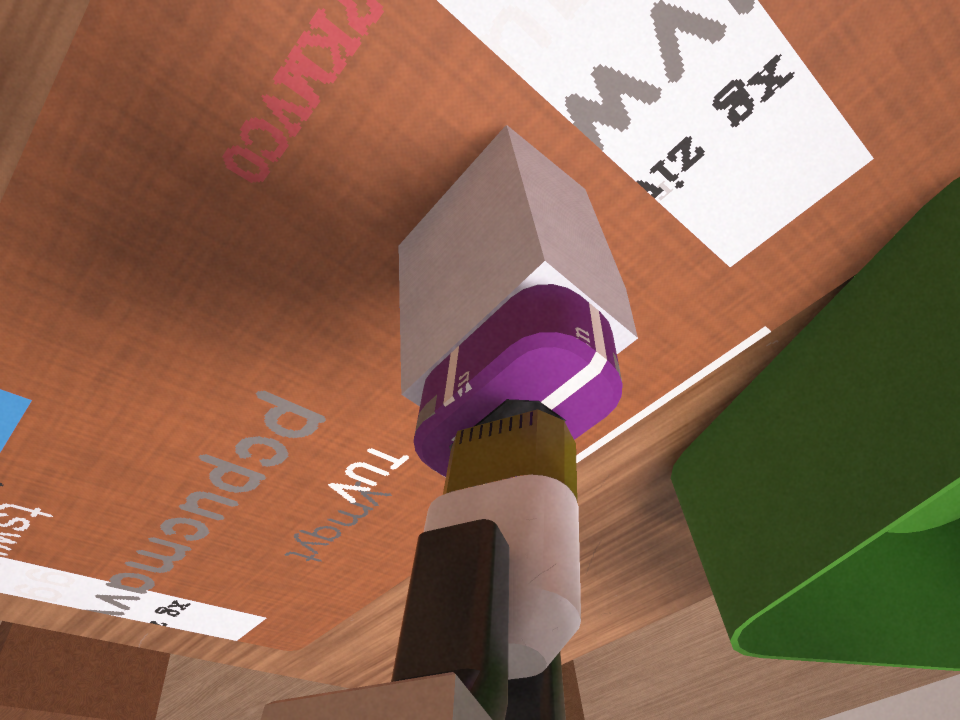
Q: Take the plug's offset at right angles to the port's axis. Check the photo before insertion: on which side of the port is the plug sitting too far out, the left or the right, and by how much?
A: The right, 2 mm
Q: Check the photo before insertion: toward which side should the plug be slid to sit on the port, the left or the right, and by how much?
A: The left, 2 mm
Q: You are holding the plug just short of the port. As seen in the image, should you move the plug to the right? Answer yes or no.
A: No
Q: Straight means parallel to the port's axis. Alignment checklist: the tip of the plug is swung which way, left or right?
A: right
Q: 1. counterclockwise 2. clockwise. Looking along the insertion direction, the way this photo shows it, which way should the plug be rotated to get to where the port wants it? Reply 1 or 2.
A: 1
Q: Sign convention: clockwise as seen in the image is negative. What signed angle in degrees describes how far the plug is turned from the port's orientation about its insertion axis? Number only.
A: -24
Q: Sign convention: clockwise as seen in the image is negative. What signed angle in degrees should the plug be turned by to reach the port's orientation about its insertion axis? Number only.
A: 24
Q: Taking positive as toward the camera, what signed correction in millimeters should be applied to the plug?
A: -2 mm
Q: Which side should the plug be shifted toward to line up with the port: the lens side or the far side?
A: the far side
